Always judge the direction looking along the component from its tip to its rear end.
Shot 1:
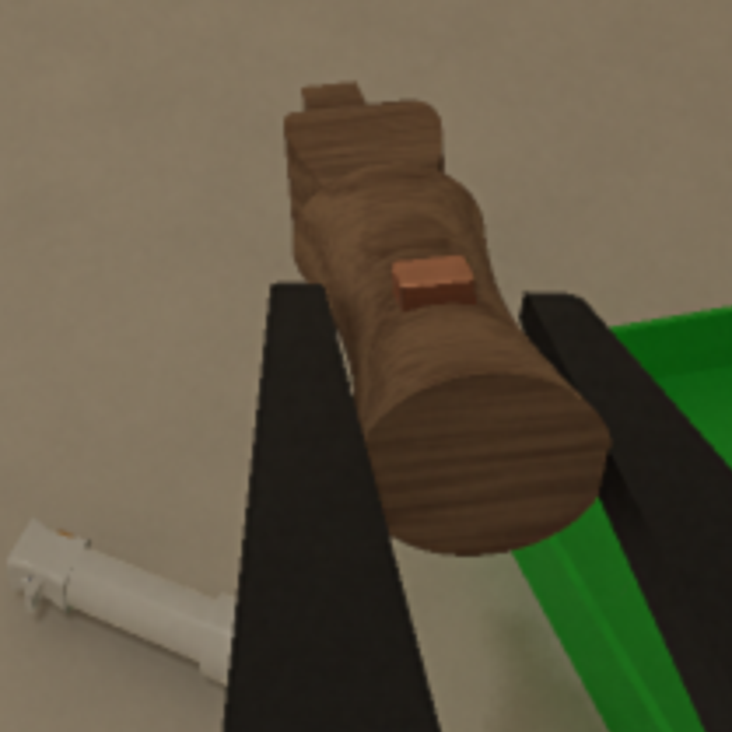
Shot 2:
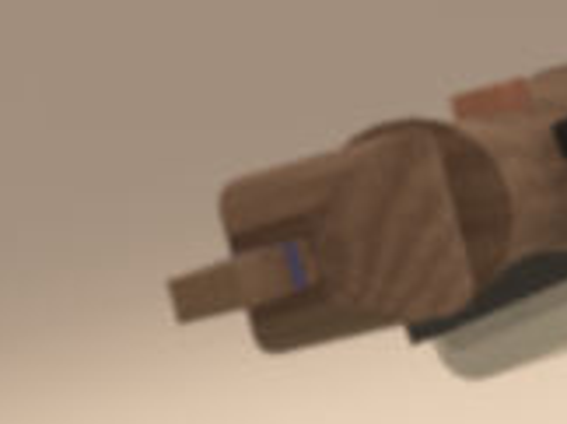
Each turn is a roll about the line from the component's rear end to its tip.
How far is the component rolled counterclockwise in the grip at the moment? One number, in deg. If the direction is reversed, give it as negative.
-9
